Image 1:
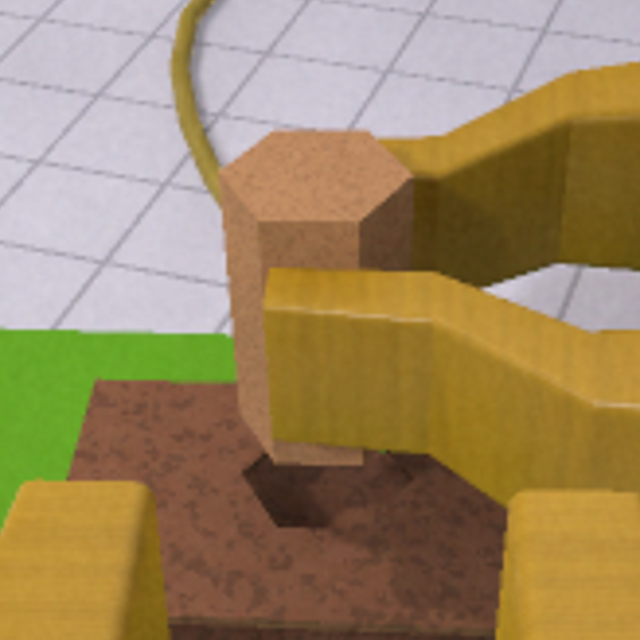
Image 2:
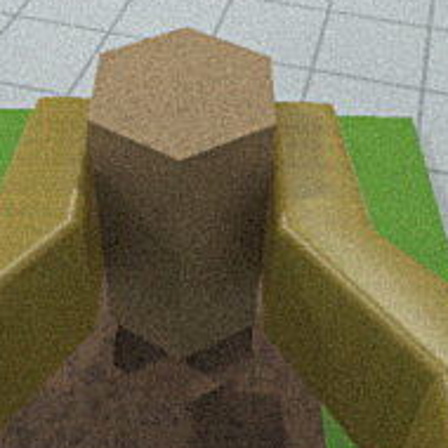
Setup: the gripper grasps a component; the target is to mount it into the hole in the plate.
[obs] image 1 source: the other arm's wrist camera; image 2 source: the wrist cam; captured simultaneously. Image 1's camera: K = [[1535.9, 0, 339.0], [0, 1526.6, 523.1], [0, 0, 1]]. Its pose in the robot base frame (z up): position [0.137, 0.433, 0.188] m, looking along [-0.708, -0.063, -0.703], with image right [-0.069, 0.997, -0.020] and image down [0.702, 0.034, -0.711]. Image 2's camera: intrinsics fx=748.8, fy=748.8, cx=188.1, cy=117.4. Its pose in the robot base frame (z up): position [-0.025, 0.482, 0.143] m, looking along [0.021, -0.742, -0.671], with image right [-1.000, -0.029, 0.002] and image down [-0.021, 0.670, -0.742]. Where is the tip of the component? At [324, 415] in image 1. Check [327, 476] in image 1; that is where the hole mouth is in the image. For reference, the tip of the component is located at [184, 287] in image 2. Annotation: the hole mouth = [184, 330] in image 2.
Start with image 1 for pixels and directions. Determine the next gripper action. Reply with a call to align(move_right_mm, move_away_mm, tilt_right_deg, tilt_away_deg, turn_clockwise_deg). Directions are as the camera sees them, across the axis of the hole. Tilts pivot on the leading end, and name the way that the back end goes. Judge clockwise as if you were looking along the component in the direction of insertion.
align(0.1, 0.0, 0, 0, 0)
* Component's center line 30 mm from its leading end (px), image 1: [317, 231]
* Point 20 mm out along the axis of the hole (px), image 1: [323, 366]
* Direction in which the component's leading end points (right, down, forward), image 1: [0.02, 0.71, 0.70]
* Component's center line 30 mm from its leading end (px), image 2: [183, 139]
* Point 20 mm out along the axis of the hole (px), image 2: [183, 251]
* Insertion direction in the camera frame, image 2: [0.00, 0.74, 0.67]
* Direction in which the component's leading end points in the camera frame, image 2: [0.00, 0.74, 0.67]
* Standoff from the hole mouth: 11.5 mm
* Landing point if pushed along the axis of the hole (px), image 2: [184, 330]
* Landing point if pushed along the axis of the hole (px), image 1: [326, 476]
